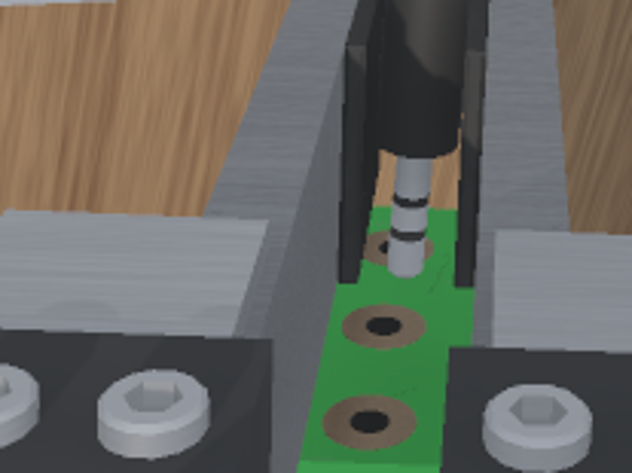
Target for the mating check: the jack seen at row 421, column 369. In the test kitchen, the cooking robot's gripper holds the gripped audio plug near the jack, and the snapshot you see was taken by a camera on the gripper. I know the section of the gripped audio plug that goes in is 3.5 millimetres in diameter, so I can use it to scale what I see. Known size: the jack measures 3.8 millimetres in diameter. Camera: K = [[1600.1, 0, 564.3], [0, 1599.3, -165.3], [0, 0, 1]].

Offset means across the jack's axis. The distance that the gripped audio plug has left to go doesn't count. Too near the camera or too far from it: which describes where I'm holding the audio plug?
Too far from it.
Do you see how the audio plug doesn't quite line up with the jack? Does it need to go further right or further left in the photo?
It needs to go further left.
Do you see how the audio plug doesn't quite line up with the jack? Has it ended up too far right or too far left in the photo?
It's ended up too far right.
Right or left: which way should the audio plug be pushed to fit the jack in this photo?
It should be pushed to the left.
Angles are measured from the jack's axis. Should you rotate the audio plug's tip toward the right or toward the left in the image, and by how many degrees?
Toward the right, 3°
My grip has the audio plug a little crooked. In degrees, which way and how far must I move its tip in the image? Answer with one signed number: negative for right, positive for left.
-3°
